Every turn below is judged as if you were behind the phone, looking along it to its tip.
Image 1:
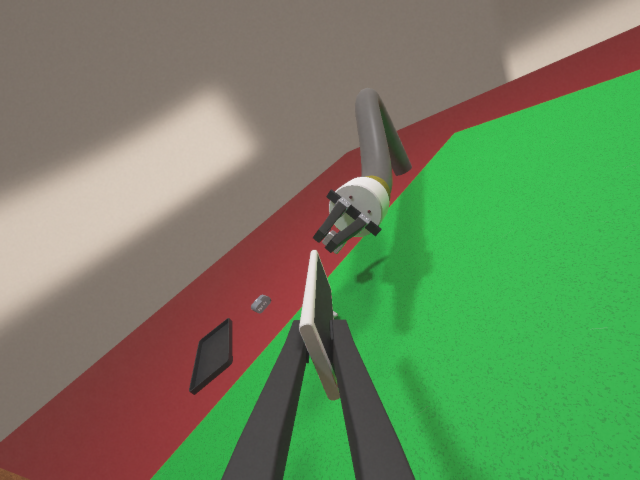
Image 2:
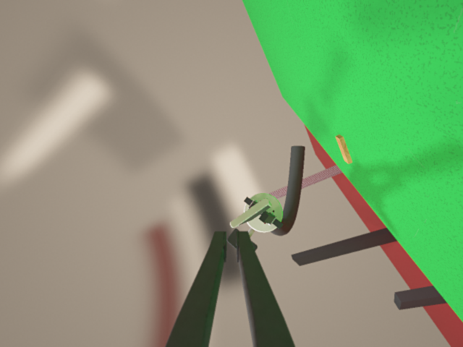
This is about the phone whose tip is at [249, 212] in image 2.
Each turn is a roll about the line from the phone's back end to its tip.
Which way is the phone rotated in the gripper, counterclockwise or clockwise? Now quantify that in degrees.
18.5 deg counterclockwise
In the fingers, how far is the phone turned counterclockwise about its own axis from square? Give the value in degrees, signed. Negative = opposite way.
18.5
